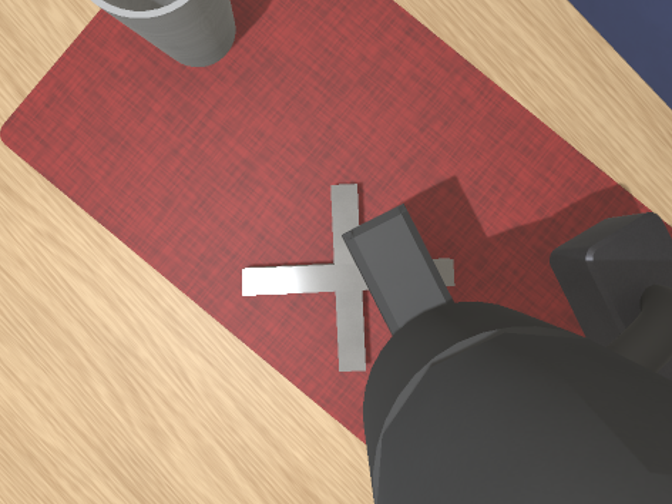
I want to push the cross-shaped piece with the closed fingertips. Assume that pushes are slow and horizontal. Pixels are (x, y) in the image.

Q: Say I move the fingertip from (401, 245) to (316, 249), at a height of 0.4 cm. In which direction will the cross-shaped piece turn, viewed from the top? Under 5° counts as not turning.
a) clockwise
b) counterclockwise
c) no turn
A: b
